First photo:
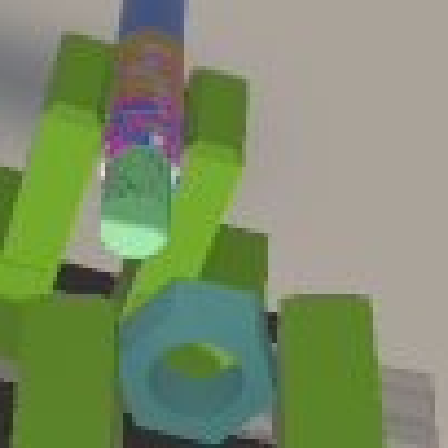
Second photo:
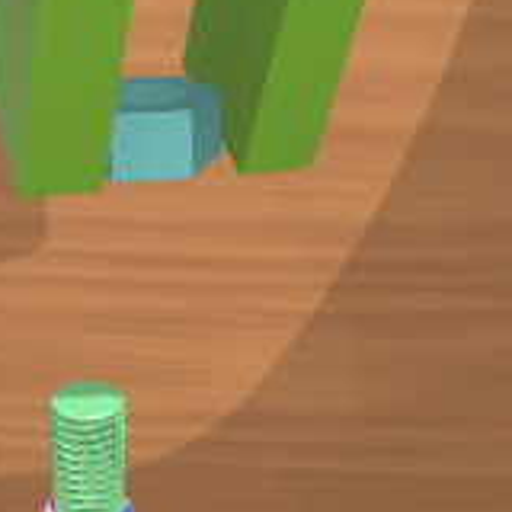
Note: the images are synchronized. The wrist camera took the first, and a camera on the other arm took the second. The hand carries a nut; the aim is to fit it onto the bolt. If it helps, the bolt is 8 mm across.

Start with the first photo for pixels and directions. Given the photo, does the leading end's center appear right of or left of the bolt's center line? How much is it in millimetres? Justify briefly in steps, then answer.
Leading end at [197, 339], bolt at [134, 228]
Gap along the axis ≈ 24.9 mm
Pushed straight on, it lands at [197, 216]
Its miss has a component of 62.9 px right
Scale that way ≈ 9.4 px/mm
Offset = 62.9 / 9.4 = 6.7 mm
So: 6.7 mm right

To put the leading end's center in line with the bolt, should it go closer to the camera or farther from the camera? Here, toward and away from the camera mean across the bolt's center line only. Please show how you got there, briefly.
The first photo: leading end at [197, 339], bolt at [134, 228]
The second photo: leading end at [147, 160], bolt at [87, 398]
Let g be the gap along the axis, d the offset away from the first photo's camera, and s the offset to the right in the first photo
s ≈ 6.7 mm
In the first photo it looks 9.8 mm out along the axis: 0.47 g + 0.88 d - 0.04 s = 9.8
In the second photo it looks 23.2 mm out along the axis: 0.86 g - 0.49 d + 0.12 s = 23.2
Solving: g = 25.0 mm, d = -1.9 mm
So: farther

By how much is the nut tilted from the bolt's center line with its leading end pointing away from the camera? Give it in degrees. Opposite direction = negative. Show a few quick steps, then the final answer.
Leading end at [197, 339]
10 mm back along its center line: [194, 401]
If it were straight, that would be at [197, 400]
The difference has a component of 1.7 px farther from the camera
At about 9.41 px/mm, that's 1.7 / 9.41 = 0.2 mm
Its rear end leans asin(0.2 / 10) = 1° that way, so its leading end points closer to the camera
So: -1
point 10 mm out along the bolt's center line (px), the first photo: [130, 273]
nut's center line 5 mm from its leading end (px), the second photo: [146, 111]
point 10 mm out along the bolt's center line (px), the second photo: [87, 312]
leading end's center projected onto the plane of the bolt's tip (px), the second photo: [144, 381]

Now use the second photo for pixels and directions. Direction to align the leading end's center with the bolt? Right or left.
left

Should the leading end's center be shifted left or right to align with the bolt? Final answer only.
left
